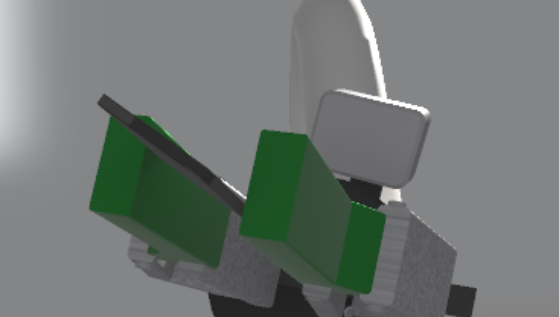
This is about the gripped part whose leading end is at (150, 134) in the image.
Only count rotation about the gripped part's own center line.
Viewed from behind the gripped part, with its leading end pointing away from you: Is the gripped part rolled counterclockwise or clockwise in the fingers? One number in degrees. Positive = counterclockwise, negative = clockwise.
26

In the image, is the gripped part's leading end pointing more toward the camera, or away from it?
Toward
